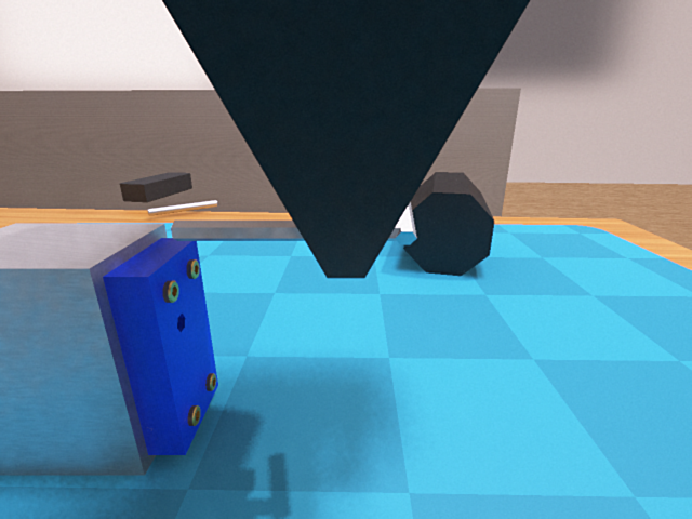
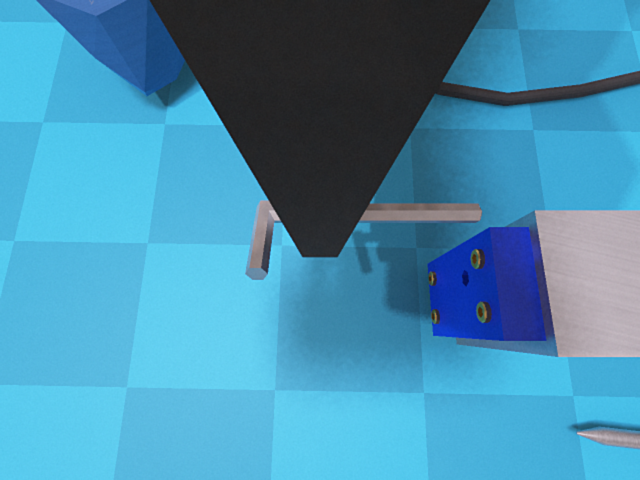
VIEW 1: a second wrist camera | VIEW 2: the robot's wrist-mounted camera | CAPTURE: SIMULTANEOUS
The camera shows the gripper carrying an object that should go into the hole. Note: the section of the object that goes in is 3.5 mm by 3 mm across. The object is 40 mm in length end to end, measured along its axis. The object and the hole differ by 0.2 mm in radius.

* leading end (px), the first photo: (174, 230)
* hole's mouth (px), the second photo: (465, 278)
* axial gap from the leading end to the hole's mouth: 6.0 mm
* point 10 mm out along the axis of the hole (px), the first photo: (229, 322)
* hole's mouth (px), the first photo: (181, 322)
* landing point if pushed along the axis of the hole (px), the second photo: (511, 213)

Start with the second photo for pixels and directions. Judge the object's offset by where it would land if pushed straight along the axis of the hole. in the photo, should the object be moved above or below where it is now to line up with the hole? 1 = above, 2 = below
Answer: 2
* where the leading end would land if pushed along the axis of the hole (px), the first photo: (138, 230)
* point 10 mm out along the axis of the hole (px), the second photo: (422, 278)
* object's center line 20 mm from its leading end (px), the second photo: (365, 213)

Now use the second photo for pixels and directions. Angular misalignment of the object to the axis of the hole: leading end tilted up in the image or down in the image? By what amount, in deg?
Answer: 0.0°

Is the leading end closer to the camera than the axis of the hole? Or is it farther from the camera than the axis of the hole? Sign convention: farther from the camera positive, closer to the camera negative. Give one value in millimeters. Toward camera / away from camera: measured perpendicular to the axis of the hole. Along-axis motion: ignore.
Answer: -20.0
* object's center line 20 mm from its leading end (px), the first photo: (296, 230)
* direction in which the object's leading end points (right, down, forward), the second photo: [1.00, 0.00, 0.00]
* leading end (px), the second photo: (478, 213)
